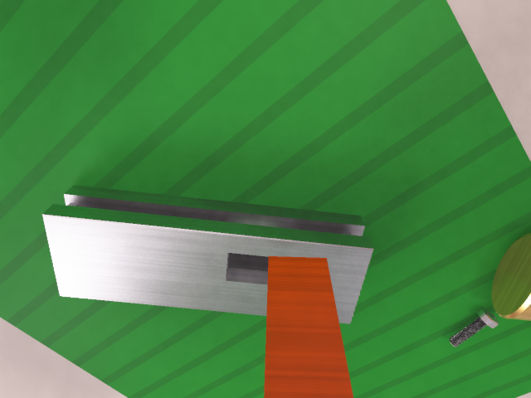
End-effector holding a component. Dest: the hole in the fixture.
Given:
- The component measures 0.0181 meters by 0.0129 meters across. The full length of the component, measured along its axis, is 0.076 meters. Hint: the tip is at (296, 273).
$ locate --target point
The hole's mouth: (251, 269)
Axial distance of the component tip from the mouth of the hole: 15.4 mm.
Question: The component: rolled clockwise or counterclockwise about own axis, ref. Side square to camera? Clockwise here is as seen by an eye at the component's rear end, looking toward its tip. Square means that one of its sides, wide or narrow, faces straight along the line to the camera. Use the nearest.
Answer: Clockwise
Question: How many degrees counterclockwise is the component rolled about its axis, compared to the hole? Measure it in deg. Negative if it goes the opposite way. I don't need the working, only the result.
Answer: 5.4
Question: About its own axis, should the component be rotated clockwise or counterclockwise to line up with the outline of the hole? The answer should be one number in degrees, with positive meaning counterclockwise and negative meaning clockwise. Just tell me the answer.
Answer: -5.4
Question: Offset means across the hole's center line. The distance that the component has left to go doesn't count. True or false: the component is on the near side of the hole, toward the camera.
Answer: True
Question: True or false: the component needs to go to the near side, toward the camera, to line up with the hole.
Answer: False
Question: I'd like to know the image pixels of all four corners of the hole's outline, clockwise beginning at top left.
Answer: (227, 252), (278, 257), (274, 285), (225, 280)
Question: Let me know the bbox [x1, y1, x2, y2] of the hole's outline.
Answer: [225, 252, 278, 285]
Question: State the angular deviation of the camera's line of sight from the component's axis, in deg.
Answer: 40.2
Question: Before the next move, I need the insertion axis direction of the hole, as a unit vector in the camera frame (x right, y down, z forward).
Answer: [0.02, -0.48, 0.88]
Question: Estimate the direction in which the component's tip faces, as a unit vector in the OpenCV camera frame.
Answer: [0.03, -0.48, 0.88]
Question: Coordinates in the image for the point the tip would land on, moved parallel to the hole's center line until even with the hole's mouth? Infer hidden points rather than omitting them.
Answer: (294, 244)
